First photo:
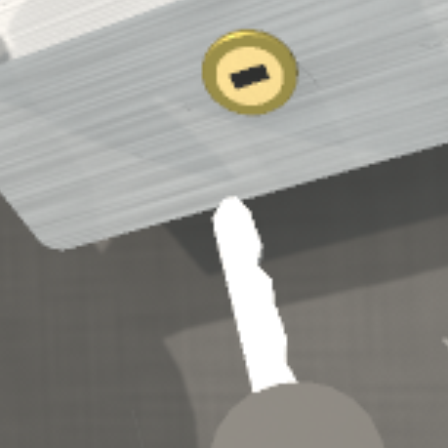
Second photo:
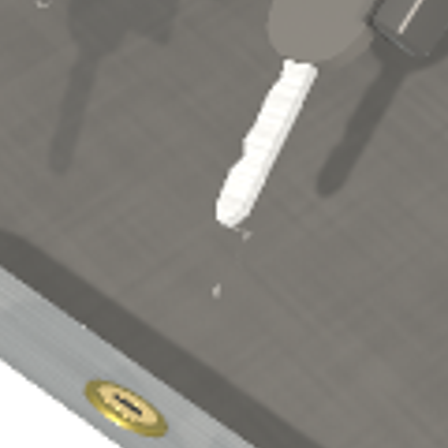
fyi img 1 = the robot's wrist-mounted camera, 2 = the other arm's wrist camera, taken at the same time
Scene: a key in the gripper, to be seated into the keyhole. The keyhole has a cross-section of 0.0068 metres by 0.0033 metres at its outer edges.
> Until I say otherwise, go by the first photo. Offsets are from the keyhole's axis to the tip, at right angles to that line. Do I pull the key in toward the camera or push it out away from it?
Push it out away from the camera, 3 mm.
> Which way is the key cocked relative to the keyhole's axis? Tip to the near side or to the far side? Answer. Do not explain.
near side
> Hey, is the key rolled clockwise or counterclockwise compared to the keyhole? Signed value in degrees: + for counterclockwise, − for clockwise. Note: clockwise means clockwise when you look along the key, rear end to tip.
-19.8
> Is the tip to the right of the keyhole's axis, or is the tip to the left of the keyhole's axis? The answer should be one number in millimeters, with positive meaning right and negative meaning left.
-1
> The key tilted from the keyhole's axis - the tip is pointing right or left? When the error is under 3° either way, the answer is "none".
left
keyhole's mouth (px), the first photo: [249, 76]
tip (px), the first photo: [229, 203]
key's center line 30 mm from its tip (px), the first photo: [278, 392]
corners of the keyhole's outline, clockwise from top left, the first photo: [228, 74], [263, 63], [270, 78], [236, 89]
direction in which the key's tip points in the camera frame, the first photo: [-0.23, -0.82, 0.53]
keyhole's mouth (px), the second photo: [128, 404]
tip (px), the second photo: [223, 223]
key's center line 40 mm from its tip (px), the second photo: [326, 10]
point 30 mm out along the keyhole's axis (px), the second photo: [209, 265]
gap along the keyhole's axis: 38 mm
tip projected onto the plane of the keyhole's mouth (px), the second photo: [118, 404]
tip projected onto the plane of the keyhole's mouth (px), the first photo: [246, 61]
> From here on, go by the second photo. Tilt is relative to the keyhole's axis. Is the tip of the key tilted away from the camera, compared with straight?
No
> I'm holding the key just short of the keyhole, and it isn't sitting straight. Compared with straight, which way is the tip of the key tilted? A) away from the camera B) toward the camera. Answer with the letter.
B
